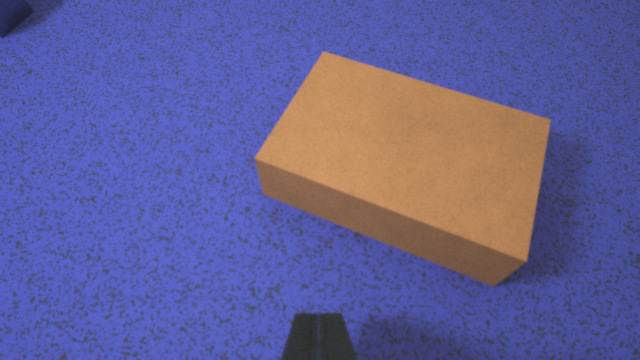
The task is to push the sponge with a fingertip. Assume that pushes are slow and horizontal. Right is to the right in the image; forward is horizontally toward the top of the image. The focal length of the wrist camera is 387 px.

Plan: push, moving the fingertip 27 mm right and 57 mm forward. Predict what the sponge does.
It slides along with almost no turn.
